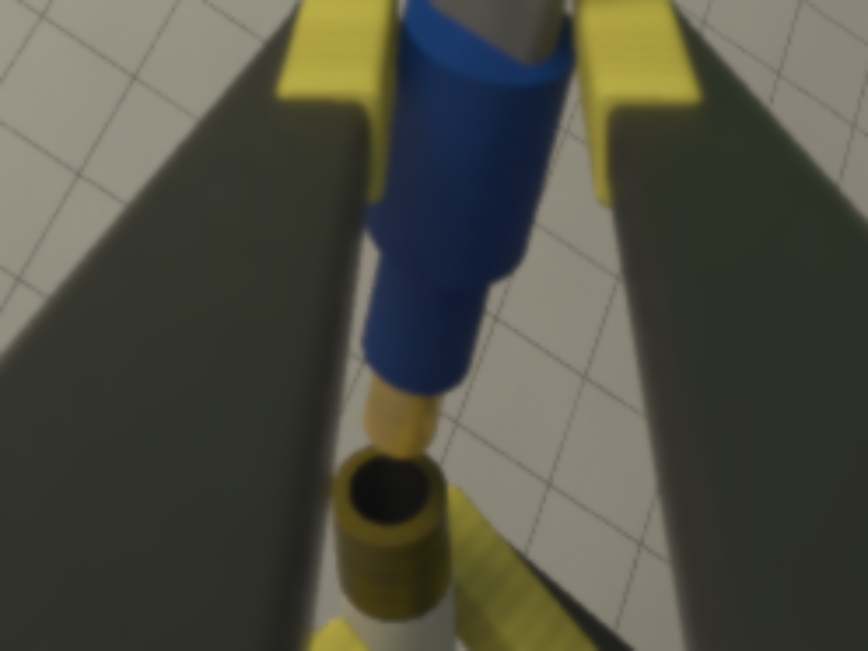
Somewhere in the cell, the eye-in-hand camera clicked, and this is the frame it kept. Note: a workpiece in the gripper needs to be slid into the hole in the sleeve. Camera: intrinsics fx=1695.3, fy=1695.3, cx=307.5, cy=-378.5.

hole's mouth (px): (388, 489)
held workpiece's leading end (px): (398, 427)
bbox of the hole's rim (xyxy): [347, 453, 430, 526]
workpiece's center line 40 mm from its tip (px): (478, 83)
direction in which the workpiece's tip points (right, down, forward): [-0.14, 0.90, 0.42]
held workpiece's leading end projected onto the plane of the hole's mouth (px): (402, 488)
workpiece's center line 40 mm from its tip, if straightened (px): (374, 75)
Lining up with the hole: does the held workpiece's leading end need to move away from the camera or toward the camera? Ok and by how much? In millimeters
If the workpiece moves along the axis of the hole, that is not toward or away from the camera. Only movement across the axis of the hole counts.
0.0 mm
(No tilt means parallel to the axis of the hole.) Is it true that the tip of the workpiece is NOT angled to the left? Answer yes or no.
no
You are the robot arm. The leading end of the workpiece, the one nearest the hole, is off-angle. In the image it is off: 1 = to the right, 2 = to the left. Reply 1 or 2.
2
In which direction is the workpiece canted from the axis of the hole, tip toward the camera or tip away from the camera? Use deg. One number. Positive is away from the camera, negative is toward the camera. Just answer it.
1
